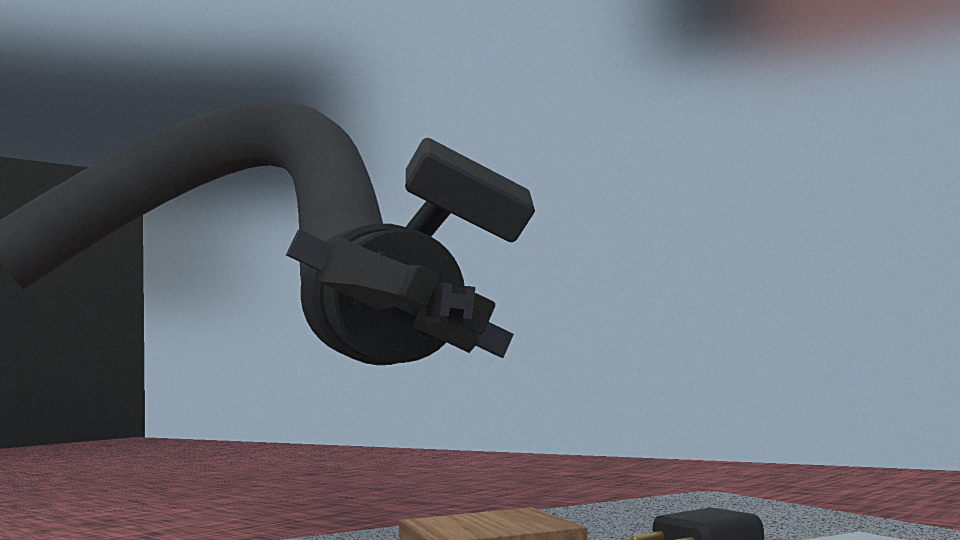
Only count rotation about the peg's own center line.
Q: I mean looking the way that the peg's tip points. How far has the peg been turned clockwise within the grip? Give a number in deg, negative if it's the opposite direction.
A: 18
